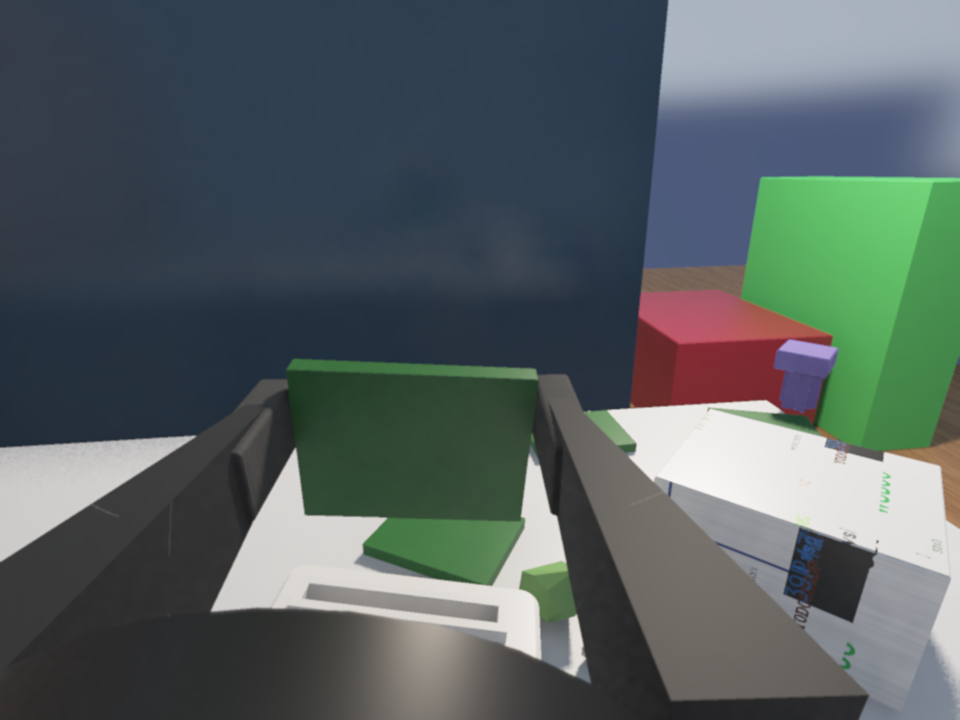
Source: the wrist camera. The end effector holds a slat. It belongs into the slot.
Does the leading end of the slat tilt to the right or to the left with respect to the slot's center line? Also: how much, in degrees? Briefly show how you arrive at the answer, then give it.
Leading end at (414, 511)
50 mm back along its center line: (414, 376)
If it were straight, that would be at (420, 369)
The difference has a component of 6.1 px to the left
At about 3.53 px/mm, that's 6.1 / 3.53 = 1.7 mm
Its tail end leans asin(1.7 / 50) = 2° that way, so its leading end points to the right
Answer: right, 2°

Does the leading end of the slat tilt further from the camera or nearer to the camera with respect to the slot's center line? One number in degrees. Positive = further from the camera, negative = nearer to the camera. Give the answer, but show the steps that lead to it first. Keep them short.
Leading end at (414, 511)
50 mm back along its center line: (414, 376)
If it were straight, that would be at (420, 369)
The difference has a component of 7.1 px nearer to the camera
At about 1.35 px/mm, that's 7.1 / 1.35 = 5.3 mm
Its tail end leans asin(5.3 / 50) = 6° that way, so its leading end points further from the camera
Answer: +6

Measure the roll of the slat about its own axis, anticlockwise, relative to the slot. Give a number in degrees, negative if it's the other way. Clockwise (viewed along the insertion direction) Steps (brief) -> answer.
Across its leading end, its midline runs from (307, 508) to (519, 514)
Matched to the slot, that would run from (310, 501) to (520, 522)
So it's rolled about 6° anticlockwise
Answer: +6

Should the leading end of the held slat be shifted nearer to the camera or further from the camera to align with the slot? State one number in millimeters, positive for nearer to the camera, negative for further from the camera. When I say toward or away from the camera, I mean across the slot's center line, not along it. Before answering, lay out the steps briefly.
Leading end at (414, 511), slot at (400, 602)
Gap along the axis ≈ 39.8 mm
Pushed straight in, it lands at (410, 605)
Its miss has a component of 3.6 px nearer to the camera
Scale that way ≈ 2.28 px/mm
Offset = 3.6 / 2.28 = 1.6 mm
Answer: -1.6

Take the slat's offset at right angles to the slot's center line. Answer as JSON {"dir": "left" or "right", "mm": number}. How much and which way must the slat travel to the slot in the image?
{"dir": "left", "mm": 3.4}

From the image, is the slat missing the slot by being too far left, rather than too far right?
No
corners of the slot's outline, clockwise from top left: (308, 583), (498, 606), (497, 622), (301, 598)
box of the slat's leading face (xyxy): [304, 501, 520, 522]
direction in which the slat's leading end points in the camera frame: [-0.06, 0.89, 0.45]
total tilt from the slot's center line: 6°
